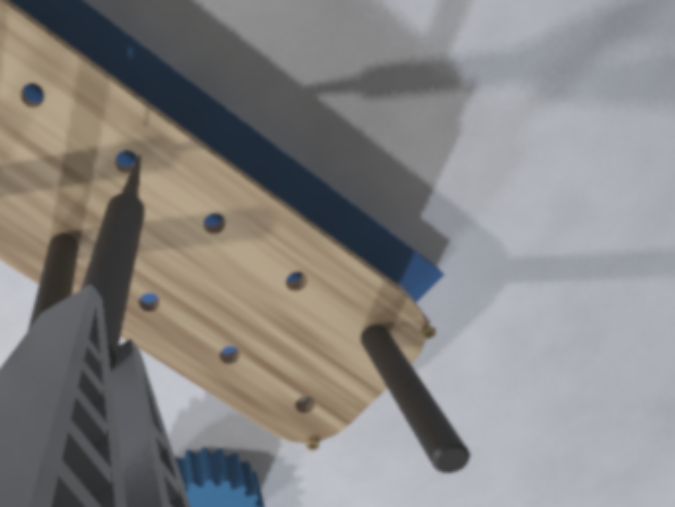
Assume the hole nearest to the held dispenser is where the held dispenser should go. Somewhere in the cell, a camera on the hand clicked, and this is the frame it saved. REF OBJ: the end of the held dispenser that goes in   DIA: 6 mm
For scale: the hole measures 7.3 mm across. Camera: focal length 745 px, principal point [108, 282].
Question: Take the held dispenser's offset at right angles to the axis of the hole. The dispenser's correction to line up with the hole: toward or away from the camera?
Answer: Away
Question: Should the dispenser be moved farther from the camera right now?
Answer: Yes
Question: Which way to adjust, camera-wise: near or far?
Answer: Far.
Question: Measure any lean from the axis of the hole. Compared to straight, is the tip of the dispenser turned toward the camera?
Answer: Yes
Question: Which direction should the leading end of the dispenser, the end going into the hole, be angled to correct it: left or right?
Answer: left
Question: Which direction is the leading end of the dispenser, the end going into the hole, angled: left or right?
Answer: right
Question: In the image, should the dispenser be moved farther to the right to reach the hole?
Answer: No
